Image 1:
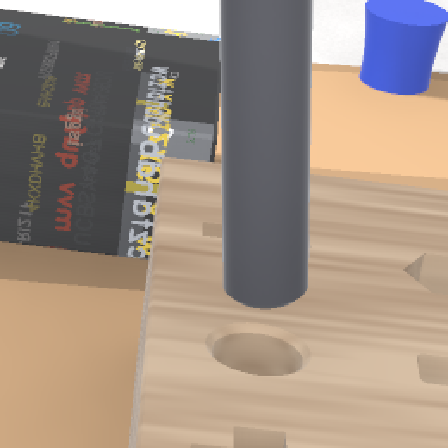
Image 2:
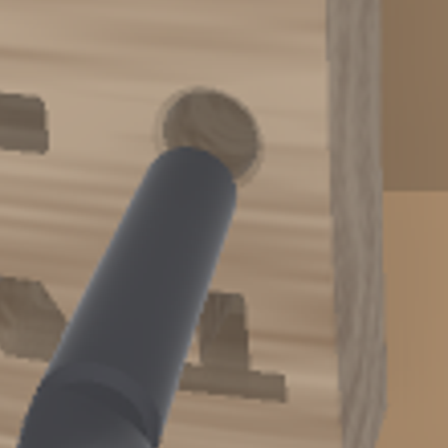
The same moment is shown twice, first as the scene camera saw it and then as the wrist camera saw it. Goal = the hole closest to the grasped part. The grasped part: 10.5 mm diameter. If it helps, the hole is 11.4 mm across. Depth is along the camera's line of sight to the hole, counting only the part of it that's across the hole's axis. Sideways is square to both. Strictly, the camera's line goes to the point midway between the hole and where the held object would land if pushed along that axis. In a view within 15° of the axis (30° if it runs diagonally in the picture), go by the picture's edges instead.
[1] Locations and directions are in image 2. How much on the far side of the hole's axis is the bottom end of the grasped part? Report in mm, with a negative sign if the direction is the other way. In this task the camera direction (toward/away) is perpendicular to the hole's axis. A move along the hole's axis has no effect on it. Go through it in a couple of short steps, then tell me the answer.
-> Image 2: leading end at (191, 188), hole at (207, 141)
Image 1: leading end at (265, 291), hole at (258, 348)
Let g be the gap along the axis, d the offset away from image 2's camera, and s the offset to the right in image 2
s ≈ 1.6 mm
In image 2 it looks 5.2 mm out along the axis: 0.5 g + 0.87 d - 0.01 s = 5.2
In image 1 it looks 7.1 mm out along the axis: 0.88 g + 0.41 d + 0.25 s = 7.1
Solving: g = 6.6 mm, d = 2.2 mm
Answer: +2.2
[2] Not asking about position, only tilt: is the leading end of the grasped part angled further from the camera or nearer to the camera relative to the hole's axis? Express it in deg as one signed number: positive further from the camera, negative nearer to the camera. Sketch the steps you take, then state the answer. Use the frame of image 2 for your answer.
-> If it were straight, the grasped part would be seen about 32° from end-on
It's seen about 25° from end-on
Its tail end leans 32 - 25 = 7° nearer to the camera, so its leading end points further from the camera
Answer: +7
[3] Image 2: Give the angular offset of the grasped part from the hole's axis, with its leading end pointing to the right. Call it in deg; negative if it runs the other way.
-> -5
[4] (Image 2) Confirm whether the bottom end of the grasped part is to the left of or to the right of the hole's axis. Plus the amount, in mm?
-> right, 1.6 mm
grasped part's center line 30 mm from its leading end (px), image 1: (265, 66)
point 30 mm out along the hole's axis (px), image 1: (294, 125)
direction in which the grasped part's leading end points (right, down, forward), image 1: [0.04, 0.84, 0.54]
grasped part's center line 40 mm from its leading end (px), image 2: (114, 375)
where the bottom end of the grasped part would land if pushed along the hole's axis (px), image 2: (209, 163)
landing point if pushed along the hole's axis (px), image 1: (258, 337)
